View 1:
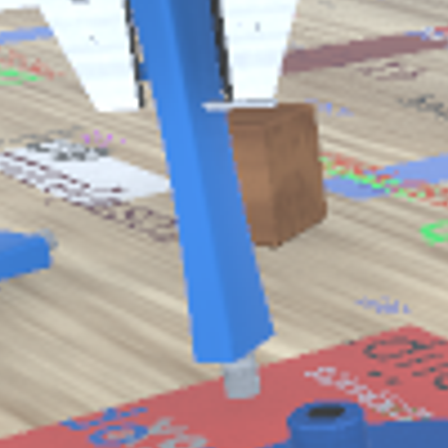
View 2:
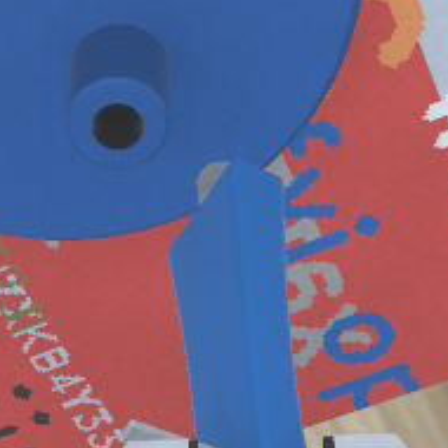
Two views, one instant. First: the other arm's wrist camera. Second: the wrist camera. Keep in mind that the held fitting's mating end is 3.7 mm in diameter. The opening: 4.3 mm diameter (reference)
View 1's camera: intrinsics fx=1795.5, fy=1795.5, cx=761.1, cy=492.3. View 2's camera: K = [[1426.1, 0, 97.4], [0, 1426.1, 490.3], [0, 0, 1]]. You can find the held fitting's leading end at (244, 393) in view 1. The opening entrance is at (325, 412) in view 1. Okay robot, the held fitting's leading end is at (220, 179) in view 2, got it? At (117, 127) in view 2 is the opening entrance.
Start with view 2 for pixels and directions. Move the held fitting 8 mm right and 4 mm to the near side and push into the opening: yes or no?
No. That move goes the wrong way. Swing the held fitting's back end 2 degrees left and 3 degrees to the near side, pivoting on its tip. Move the held fitting 8 mm left and 4 mm to the near side. Then guide it straight in.
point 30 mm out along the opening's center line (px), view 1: (293, 144)
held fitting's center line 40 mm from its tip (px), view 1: (175, 24)
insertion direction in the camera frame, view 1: [0.01, 0.91, 0.41]
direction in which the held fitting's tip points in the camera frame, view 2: [-0.01, -0.76, 0.65]
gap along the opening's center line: 2 mm
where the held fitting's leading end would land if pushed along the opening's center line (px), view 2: (219, 165)
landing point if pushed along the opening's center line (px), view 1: (246, 410)
